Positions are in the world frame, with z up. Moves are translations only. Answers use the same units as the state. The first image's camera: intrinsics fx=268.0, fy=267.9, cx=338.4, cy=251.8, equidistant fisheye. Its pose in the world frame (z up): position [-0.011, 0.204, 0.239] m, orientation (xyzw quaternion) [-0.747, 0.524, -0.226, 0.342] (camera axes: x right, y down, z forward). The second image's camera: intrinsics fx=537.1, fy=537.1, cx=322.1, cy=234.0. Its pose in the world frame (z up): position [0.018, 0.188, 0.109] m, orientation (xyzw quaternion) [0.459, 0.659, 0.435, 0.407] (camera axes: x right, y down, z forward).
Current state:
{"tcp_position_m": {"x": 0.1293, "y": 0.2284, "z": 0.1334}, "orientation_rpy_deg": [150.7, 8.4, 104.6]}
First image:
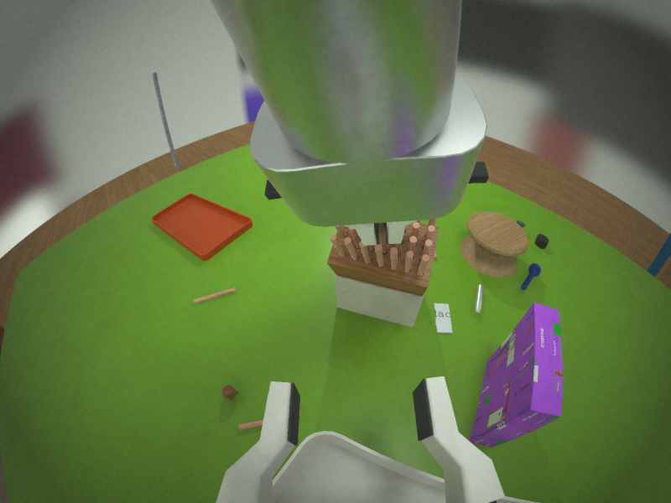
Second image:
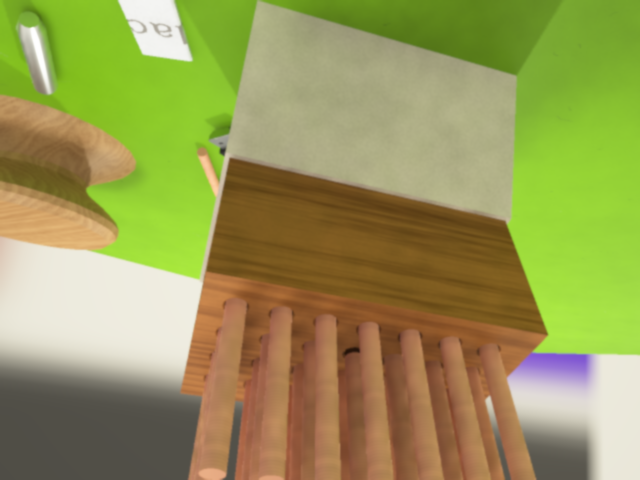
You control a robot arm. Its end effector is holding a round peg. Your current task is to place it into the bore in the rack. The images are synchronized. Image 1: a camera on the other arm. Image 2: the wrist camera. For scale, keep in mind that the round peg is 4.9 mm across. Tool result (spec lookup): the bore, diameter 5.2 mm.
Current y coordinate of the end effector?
0.2284
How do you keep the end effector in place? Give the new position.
{"x": 0.1293, "y": 0.2284, "z": 0.1334}
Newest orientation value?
[150.7, 8.4, 104.6]
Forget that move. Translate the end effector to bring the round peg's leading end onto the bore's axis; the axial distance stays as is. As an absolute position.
{"x": 0.1292, "y": 0.2284, "z": 0.1334}
